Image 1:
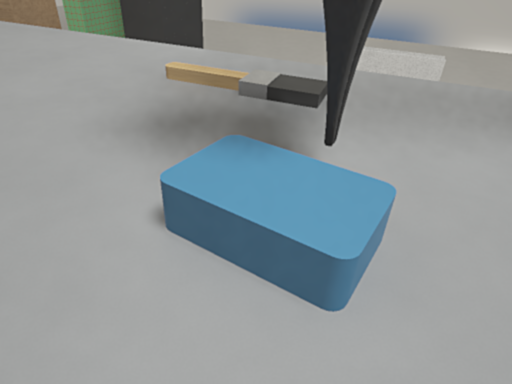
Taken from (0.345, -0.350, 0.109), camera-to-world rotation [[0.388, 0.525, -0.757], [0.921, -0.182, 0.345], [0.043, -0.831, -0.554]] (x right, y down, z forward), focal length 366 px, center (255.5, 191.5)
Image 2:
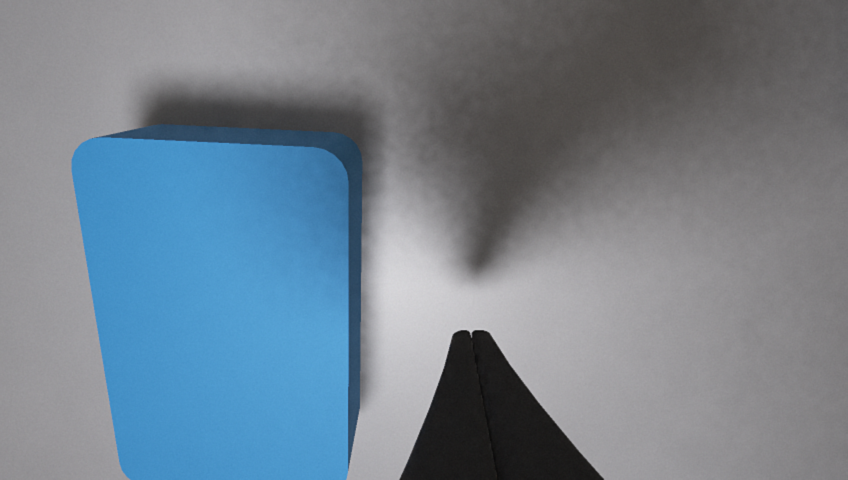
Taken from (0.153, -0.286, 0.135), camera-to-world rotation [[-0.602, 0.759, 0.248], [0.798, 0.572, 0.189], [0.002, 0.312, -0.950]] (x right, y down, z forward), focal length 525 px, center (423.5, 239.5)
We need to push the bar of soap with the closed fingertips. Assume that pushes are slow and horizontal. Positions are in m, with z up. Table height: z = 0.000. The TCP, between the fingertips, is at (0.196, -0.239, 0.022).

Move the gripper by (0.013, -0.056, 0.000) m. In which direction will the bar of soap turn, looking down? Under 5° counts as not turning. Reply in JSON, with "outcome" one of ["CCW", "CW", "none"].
{"outcome": "CCW"}

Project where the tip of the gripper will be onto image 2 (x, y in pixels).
(243, 245)

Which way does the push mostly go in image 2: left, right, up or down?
left

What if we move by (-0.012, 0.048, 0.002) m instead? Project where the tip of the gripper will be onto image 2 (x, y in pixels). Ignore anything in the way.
(651, 407)

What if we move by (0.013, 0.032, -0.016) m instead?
(523, 402)

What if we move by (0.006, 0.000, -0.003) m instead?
(455, 347)

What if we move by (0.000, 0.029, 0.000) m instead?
(562, 399)

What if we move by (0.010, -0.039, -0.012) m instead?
(321, 258)
